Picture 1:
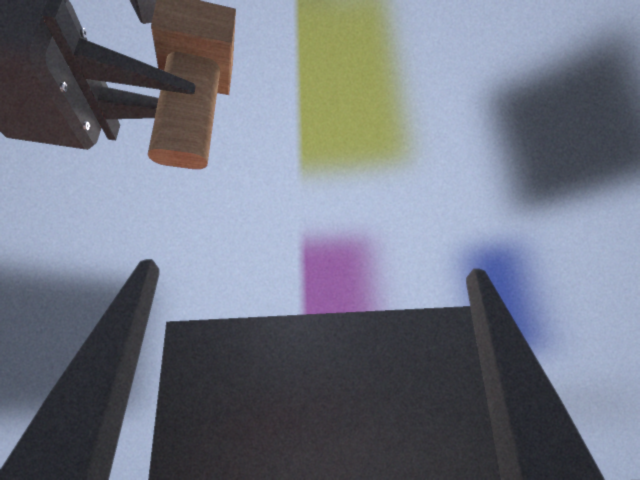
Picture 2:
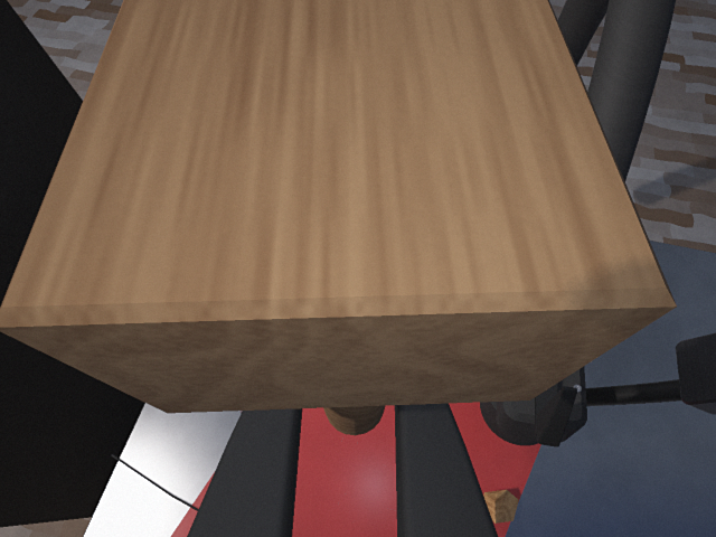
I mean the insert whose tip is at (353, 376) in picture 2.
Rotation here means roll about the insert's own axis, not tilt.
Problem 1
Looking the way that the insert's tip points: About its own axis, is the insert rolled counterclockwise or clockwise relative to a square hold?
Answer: counterclockwise
